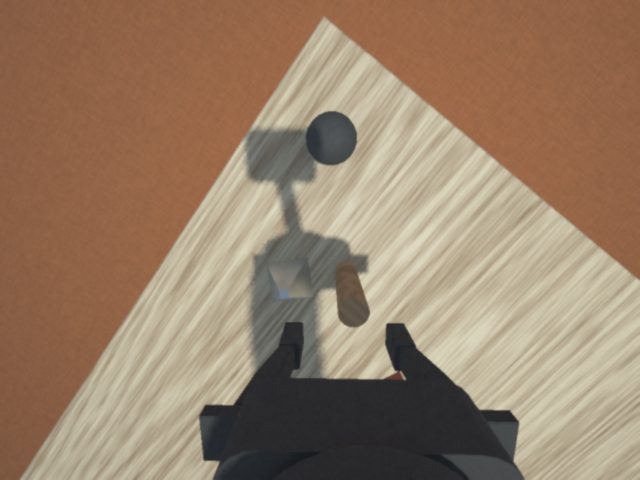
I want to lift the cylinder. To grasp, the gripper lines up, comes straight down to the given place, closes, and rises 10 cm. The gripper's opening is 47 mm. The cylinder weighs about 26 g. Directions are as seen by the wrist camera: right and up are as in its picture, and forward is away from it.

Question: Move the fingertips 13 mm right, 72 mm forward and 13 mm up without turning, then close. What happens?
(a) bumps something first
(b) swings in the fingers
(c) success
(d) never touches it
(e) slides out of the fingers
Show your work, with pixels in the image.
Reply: Open fingertips: (324, 289) and (380, 289)
Their height above the table: 67 mm
Way in: clear.
The fingers overlap it by 30 mm from their tips.
Width at the pads: 23 mm
Once gripped, the pads press on it head-on.
Weight: about 26 g
Center of mass: (348, 288), 7 mm horizontally from the middle of where it's gripped
The pads can hold that.
Answer: c

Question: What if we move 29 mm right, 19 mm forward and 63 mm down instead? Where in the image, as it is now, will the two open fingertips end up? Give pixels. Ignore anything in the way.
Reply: (350, 421) and (423, 423)

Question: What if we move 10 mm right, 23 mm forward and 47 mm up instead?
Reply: (320, 251) and (391, 251)

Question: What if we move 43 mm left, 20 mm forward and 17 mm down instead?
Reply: (240, 350) and (312, 351)

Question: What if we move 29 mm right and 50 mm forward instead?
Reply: (346, 311) and (408, 312)

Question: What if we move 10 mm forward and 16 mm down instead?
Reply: (304, 353) and (381, 354)

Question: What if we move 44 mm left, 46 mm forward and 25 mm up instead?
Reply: (248, 278) and (311, 279)

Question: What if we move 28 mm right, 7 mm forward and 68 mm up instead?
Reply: (350, 217) and (429, 217)

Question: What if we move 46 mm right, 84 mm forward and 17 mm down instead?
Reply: (361, 321) and (415, 321)
